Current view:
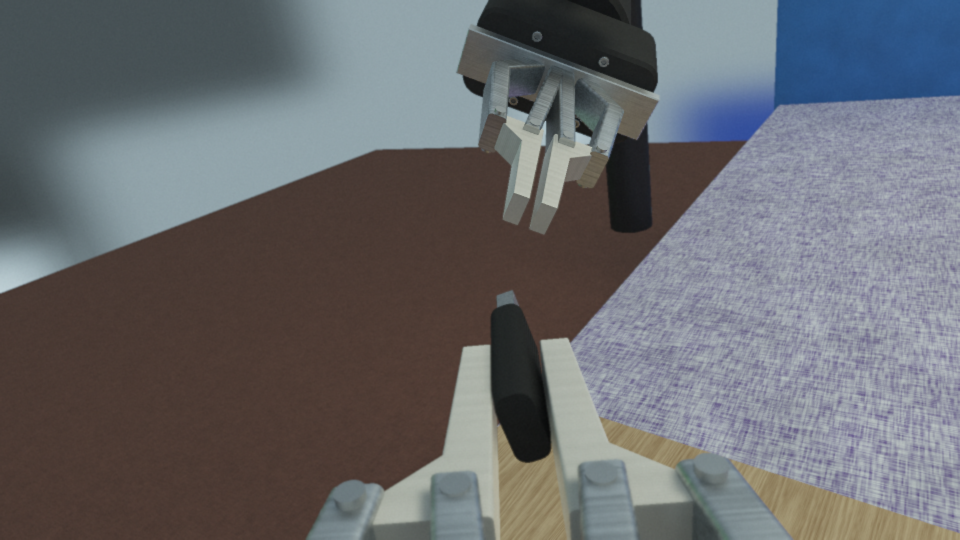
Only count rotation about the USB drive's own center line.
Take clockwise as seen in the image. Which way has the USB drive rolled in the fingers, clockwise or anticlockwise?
Anticlockwise
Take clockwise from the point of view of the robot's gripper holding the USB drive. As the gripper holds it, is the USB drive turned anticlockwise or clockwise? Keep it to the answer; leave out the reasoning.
Anticlockwise
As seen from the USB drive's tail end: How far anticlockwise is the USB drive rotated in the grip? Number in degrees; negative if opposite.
15.5
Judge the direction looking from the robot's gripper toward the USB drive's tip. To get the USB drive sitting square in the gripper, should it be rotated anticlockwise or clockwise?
Clockwise
